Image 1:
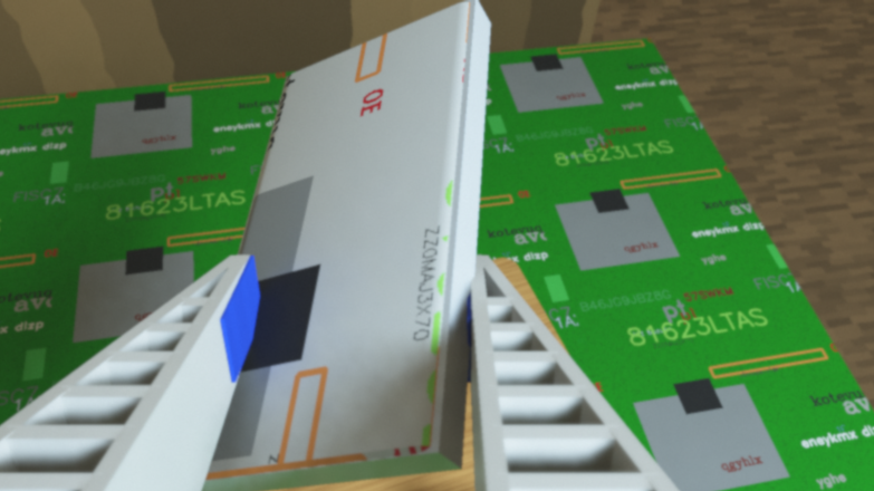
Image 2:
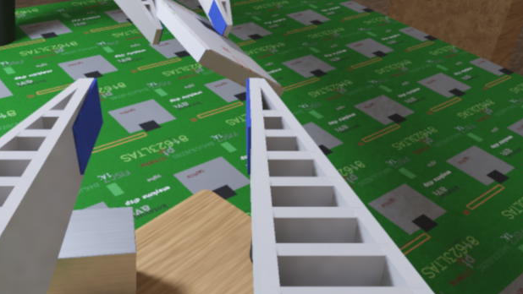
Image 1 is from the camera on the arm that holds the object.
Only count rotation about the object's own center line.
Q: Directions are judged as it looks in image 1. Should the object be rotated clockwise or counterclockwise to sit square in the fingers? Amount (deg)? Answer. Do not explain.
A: 28° clockwise
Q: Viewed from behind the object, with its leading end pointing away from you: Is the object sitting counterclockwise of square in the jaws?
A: yes
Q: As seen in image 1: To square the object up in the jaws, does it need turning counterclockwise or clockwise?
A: clockwise
